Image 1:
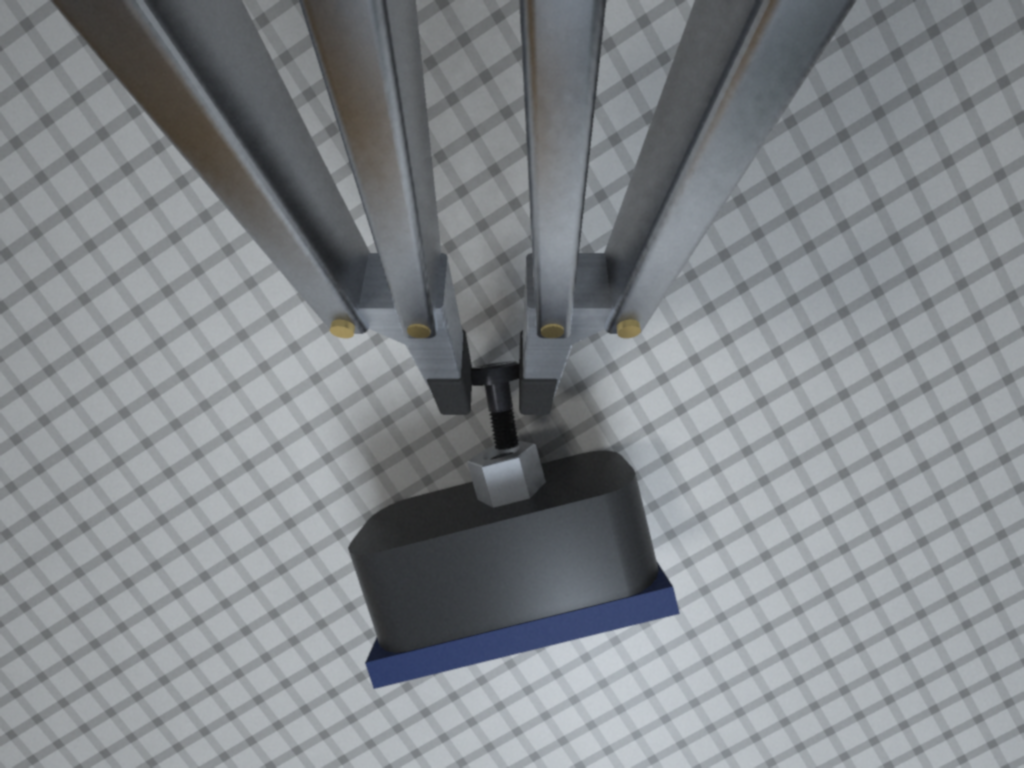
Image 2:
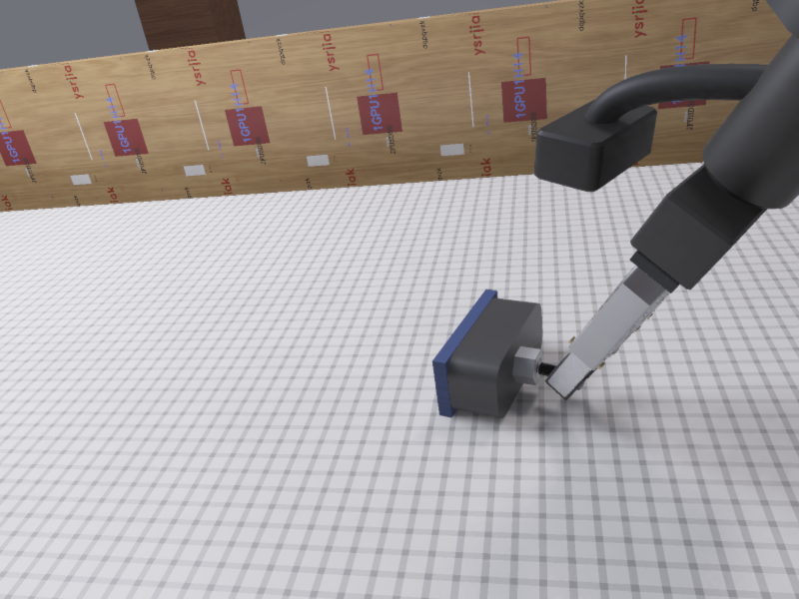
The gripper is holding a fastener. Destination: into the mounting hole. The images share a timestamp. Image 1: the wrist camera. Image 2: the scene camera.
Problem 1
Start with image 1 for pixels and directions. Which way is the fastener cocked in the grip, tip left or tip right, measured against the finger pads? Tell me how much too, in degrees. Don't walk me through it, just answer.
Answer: Right, 9 degrees
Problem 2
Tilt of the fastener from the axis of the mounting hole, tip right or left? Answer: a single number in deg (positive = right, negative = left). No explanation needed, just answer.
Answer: -6
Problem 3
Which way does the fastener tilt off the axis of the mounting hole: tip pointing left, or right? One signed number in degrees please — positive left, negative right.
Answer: 6
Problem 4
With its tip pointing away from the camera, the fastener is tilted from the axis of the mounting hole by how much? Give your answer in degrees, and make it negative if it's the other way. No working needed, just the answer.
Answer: 1
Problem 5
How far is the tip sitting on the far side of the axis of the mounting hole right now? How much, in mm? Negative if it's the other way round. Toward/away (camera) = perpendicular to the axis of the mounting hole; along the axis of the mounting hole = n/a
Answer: -1.8
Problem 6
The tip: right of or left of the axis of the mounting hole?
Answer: Right
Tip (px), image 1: (507,446)
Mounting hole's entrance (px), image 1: (500,452)
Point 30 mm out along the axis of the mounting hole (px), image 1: (475,361)
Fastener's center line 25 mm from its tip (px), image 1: (494,368)
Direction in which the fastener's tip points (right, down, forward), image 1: [0.15, 0.98, 0.12]
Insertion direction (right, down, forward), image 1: [0.26, 0.96, 0.11]
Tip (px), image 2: (540,368)
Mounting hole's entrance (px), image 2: (539,367)
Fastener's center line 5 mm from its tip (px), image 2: (548,370)
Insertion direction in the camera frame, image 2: [-0.88, -0.11, 0.45]
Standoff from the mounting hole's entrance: 1.7 mm
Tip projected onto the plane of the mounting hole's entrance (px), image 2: (537,367)
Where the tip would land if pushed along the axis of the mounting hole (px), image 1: (508,451)
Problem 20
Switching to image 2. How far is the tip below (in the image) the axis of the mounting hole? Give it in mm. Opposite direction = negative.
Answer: 0.2
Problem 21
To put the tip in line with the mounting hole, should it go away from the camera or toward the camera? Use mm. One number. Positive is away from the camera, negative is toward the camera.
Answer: 2.9
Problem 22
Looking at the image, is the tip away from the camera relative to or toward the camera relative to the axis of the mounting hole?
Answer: Toward
